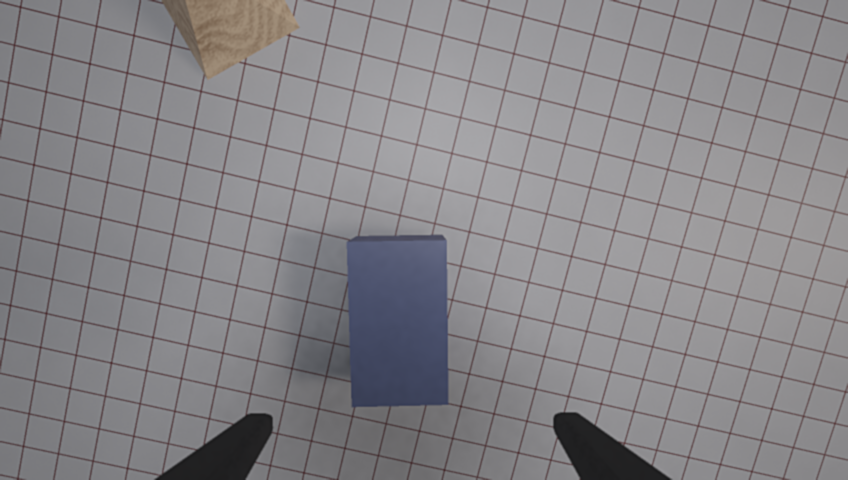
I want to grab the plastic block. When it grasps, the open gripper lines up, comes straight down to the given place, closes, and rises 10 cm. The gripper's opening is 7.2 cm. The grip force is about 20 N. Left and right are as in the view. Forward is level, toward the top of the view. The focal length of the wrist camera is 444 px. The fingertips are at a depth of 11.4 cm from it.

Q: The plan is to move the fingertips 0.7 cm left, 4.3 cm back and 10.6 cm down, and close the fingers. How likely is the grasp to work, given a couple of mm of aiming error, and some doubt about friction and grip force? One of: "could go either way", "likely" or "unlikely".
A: could go either way

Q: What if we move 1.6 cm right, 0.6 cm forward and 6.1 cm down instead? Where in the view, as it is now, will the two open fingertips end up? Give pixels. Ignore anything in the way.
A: (364, 332) and (547, 332)

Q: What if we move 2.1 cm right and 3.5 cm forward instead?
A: (355, 288) and (640, 289)
